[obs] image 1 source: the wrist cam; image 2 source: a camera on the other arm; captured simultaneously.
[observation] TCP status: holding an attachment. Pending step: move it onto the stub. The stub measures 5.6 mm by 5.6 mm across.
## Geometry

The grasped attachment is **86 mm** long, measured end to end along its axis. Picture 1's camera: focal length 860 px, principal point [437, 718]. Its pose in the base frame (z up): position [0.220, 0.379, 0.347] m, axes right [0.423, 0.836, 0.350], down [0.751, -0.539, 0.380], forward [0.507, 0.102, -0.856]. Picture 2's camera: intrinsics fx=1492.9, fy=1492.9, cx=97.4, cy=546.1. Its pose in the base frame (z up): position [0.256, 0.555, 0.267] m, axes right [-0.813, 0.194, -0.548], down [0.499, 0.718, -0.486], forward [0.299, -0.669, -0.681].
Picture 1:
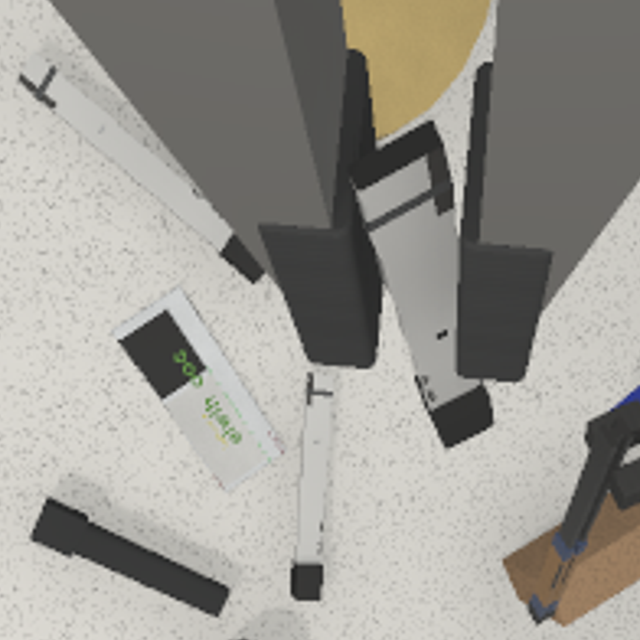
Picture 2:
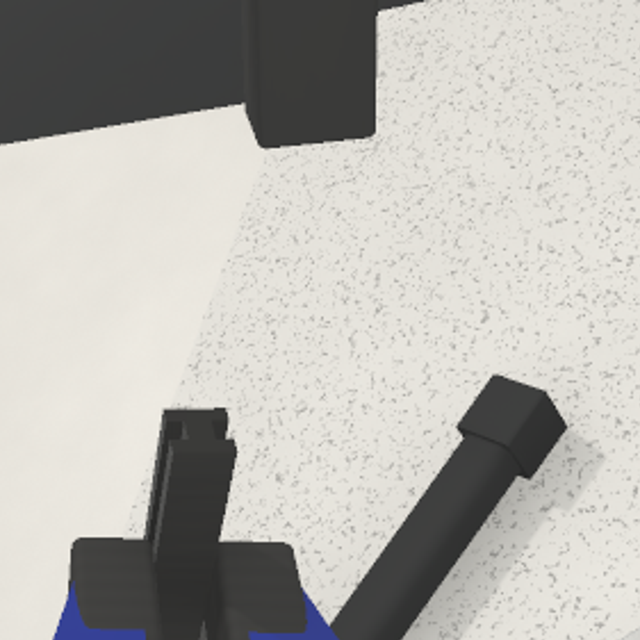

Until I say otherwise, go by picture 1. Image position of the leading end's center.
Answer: [458, 413]
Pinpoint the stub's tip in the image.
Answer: [616, 431]
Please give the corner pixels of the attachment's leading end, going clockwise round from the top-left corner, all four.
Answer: [422, 401], [471, 375], [495, 425], [445, 451]
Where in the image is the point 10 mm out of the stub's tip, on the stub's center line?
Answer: [627, 406]
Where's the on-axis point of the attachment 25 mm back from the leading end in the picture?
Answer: [447, 369]
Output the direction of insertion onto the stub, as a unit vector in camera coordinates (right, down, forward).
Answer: [-0.01, 0.17, 0.98]
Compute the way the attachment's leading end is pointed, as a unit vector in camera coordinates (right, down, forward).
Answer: [0.10, -0.05, 0.99]
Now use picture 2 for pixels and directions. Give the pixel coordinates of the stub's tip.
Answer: [199, 430]
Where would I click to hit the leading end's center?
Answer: [308, 124]
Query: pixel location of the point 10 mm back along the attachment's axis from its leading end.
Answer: [307, 18]
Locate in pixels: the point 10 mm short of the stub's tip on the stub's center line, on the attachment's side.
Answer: [216, 338]
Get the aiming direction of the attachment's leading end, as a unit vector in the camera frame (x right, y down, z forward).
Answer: [0.09, 0.81, 0.58]
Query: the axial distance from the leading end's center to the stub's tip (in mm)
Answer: 11 mm
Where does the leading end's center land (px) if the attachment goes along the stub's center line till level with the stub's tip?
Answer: [287, 224]
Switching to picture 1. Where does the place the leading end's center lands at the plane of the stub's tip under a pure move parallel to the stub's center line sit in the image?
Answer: [457, 441]
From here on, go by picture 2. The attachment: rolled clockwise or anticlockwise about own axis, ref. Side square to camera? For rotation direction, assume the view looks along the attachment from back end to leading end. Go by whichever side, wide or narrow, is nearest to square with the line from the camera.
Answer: anticlockwise
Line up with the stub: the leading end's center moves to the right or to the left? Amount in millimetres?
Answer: left, 4 mm
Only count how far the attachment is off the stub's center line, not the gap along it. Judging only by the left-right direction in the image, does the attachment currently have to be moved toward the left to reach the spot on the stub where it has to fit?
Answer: Yes
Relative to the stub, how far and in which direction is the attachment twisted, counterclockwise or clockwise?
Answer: It's twisted 3.8° clockwise.
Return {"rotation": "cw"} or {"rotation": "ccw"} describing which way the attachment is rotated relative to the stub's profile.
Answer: {"rotation": "cw"}
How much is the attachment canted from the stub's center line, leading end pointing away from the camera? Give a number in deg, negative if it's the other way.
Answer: -8.7
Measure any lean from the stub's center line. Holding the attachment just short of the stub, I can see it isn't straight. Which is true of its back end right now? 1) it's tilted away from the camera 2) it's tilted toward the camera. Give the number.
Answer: 1
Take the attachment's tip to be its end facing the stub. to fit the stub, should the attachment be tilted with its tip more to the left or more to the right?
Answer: left
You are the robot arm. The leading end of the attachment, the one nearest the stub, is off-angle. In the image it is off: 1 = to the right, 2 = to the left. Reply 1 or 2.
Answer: 1
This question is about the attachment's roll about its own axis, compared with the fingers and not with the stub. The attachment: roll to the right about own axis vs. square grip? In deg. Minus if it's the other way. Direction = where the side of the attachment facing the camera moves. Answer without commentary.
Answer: 31.1
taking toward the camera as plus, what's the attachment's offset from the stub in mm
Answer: -34 mm
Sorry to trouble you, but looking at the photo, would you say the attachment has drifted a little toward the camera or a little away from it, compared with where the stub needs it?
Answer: away
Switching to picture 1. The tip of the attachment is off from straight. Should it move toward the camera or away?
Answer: toward
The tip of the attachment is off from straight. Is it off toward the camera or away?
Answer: away
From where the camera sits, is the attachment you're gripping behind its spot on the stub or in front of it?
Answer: In front
